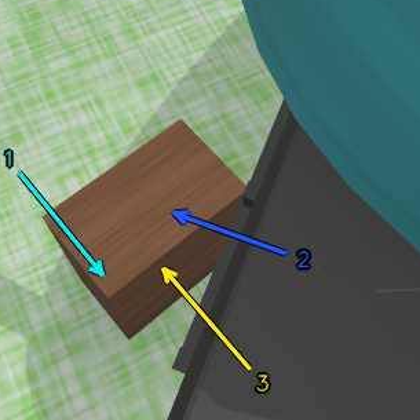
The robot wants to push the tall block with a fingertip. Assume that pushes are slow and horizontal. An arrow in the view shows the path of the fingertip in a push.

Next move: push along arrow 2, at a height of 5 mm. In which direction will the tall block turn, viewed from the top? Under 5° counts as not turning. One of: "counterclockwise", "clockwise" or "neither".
counterclockwise
